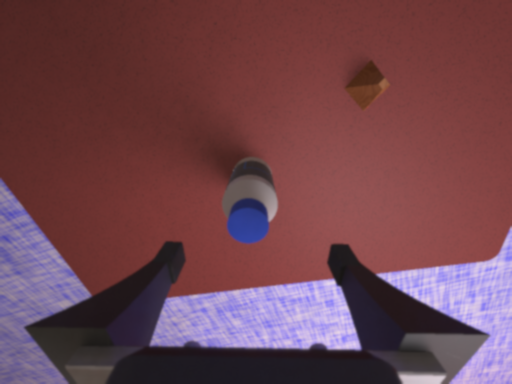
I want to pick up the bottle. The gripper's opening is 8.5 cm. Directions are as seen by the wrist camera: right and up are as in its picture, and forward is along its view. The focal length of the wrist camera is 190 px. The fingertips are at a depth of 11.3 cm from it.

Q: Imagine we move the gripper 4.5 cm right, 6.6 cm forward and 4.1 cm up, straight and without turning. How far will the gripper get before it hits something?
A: About 4.3 cm
